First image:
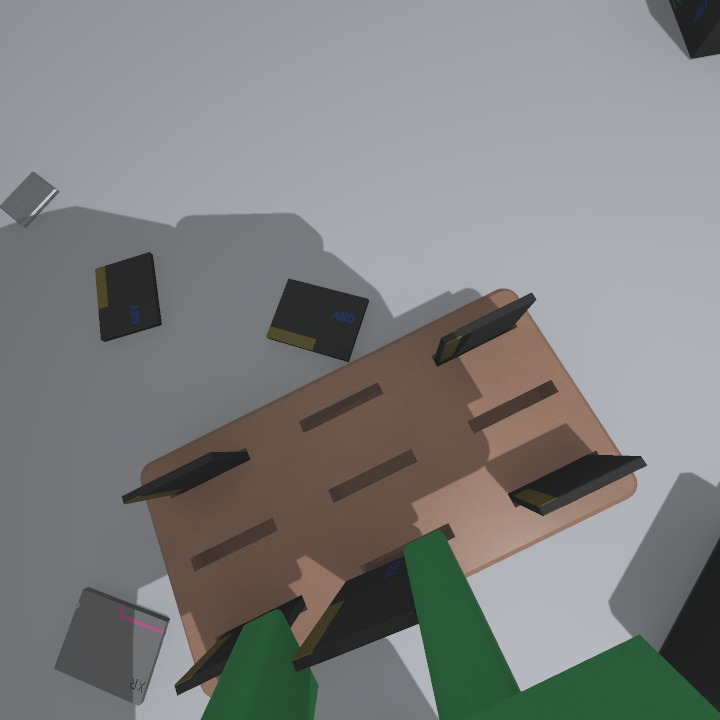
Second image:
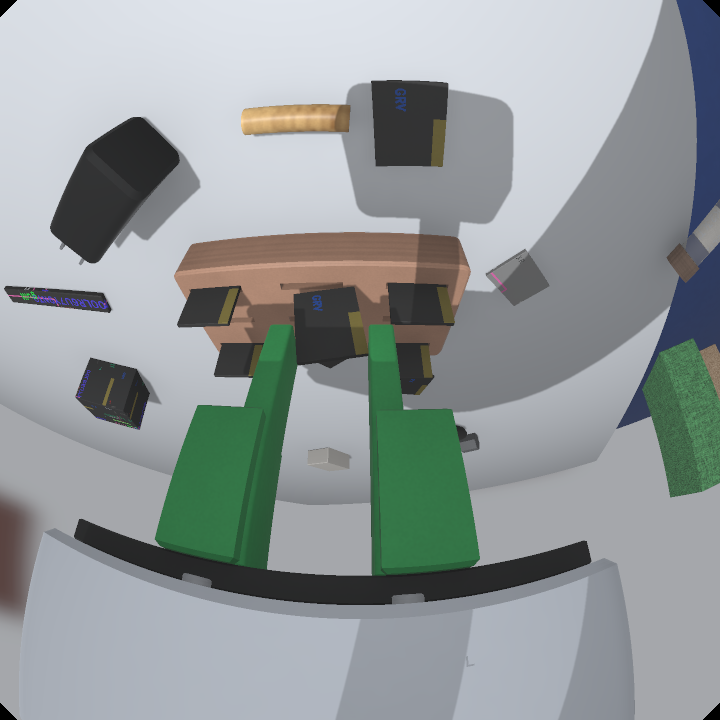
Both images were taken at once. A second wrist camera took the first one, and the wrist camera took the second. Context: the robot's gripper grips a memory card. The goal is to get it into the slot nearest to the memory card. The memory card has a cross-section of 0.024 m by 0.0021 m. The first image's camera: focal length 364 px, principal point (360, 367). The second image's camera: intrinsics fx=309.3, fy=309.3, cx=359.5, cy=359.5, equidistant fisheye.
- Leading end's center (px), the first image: (388, 567)
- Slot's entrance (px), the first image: (407, 551)
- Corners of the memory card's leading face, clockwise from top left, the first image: (346, 580), (429, 544), (433, 552), (349, 589)
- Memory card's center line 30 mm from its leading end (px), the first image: (356, 635)
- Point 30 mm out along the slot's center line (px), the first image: (408, 596)
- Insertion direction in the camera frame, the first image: [0.12, 0.22, 0.97]
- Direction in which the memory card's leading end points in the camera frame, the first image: [0.26, 0.13, 0.96]
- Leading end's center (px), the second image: (324, 291)
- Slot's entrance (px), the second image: (311, 285)
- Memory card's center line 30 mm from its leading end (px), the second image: (332, 354)
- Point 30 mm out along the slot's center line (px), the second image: (302, 347)
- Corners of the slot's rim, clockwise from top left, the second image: (279, 283), (342, 282), (343, 288), (281, 290)
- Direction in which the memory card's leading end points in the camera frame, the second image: [-0.16, -0.83, 0.53]
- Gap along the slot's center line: 3.7 mm
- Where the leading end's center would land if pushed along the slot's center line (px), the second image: (324, 284)
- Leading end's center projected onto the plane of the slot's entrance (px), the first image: (389, 562)

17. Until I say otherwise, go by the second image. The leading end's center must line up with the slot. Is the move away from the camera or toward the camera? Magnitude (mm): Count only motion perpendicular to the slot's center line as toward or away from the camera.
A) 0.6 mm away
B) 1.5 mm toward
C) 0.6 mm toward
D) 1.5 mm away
D

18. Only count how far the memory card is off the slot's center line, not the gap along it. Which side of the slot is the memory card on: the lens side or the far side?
the lens side

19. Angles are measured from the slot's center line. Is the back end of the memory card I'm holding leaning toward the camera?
Yes.

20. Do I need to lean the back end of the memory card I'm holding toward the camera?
No.

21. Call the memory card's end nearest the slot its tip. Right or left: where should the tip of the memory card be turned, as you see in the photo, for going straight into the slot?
right

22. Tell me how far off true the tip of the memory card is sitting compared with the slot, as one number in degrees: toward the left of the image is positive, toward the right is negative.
9°
